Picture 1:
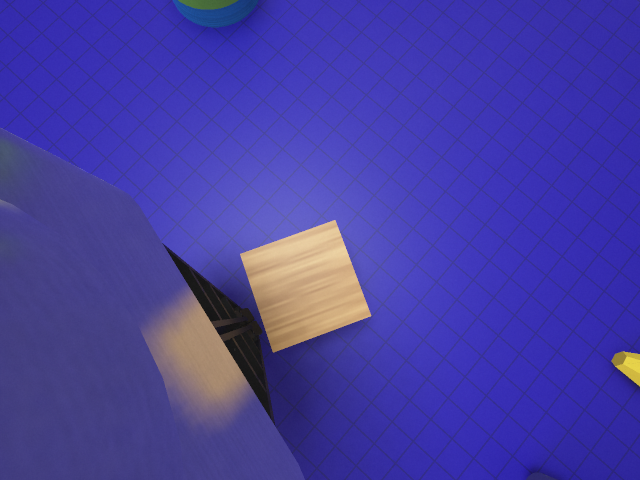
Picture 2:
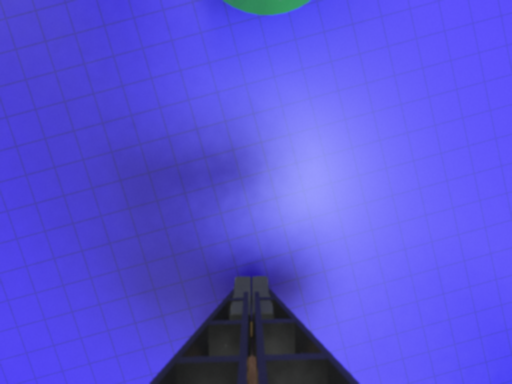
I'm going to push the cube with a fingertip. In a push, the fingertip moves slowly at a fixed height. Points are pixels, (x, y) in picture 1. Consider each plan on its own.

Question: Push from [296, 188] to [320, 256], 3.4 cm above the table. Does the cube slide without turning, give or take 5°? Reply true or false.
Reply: false

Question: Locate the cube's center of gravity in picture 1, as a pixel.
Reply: [306, 285]

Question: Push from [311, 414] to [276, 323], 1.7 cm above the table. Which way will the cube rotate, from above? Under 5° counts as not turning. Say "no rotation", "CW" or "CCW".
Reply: CW

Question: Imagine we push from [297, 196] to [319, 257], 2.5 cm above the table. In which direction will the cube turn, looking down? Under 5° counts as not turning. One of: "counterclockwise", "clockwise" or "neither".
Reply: clockwise

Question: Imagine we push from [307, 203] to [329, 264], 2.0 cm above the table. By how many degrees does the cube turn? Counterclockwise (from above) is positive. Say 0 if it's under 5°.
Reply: -29

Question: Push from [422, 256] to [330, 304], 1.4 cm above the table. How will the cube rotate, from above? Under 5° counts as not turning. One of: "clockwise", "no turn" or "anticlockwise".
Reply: clockwise
